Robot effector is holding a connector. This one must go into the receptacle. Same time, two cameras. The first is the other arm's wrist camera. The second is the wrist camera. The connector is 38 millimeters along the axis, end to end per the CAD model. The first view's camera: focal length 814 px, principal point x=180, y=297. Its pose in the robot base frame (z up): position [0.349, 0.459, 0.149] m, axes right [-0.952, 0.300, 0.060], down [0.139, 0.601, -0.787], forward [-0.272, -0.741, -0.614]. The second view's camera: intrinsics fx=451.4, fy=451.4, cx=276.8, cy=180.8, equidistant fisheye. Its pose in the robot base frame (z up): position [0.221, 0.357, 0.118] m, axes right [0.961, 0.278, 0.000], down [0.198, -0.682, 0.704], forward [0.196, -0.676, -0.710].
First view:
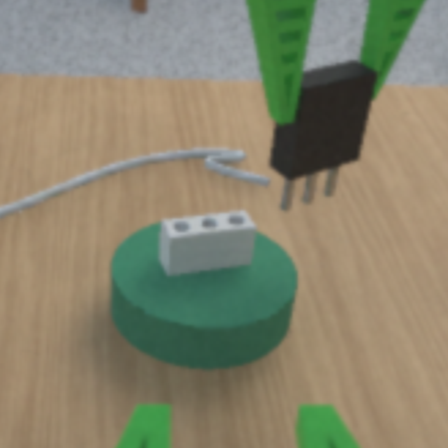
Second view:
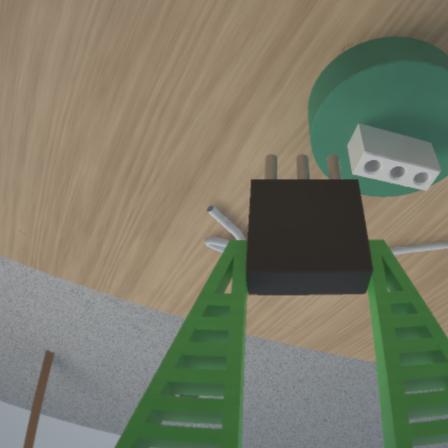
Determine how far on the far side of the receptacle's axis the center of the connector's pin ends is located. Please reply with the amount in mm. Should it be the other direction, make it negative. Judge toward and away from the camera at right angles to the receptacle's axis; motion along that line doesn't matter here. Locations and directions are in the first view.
12.3
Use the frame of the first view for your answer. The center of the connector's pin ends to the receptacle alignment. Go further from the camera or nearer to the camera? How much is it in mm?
nearer, 12.3 mm
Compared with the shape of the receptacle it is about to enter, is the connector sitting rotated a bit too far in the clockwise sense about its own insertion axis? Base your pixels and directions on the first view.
No
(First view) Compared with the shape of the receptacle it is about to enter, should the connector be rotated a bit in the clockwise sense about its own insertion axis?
Yes
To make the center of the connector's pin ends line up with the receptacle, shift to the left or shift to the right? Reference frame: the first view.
left
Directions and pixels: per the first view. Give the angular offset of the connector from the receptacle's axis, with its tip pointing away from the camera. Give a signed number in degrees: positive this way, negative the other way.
0
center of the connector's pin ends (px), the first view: x=307, y=201
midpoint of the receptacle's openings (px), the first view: x=208, y=223
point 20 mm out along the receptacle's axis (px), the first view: x=215, y=158
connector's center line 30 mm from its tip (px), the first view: x=325, y=101
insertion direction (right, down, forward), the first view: [-0.06, 0.79, 0.61]
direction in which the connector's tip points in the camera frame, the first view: [-0.06, 0.79, 0.61]
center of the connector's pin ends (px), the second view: x=302, y=158
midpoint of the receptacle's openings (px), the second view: x=398, y=173
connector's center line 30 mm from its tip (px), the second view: x=307, y=253
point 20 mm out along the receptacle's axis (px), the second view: x=412, y=227
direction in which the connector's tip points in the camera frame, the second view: [0.00, -0.70, 0.71]
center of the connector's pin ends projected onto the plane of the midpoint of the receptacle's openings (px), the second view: x=301, y=149
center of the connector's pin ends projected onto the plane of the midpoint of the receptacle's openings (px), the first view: x=305, y=212
